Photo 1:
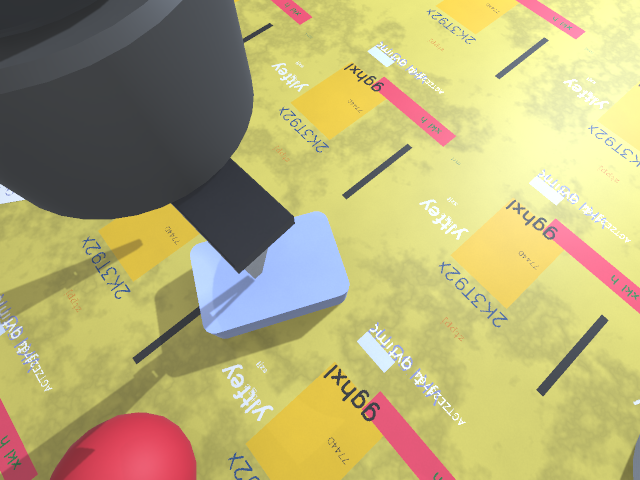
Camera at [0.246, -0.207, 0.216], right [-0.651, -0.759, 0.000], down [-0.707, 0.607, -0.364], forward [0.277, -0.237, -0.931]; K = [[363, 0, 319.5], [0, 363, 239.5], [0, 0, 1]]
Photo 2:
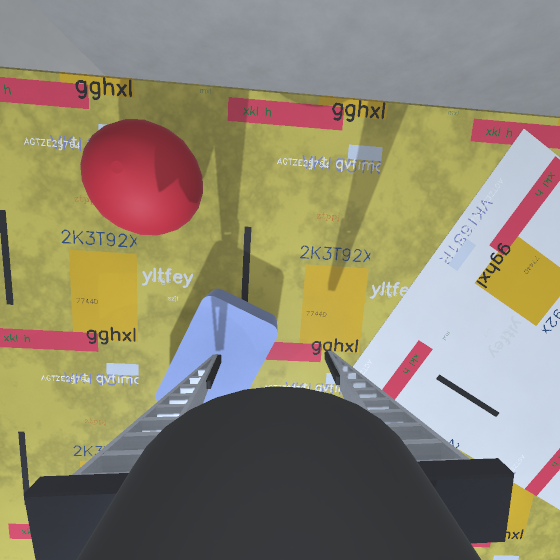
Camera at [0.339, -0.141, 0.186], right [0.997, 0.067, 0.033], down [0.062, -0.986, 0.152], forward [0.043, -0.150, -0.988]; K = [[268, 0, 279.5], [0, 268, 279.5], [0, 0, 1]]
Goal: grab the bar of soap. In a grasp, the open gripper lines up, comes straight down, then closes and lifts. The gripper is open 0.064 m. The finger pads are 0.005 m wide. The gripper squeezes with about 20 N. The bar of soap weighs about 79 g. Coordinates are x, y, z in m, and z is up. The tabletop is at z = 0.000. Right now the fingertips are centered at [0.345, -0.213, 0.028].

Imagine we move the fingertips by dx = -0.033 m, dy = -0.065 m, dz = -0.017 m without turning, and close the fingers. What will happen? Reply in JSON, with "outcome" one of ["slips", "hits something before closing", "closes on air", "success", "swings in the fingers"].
{"outcome": "closes on air"}
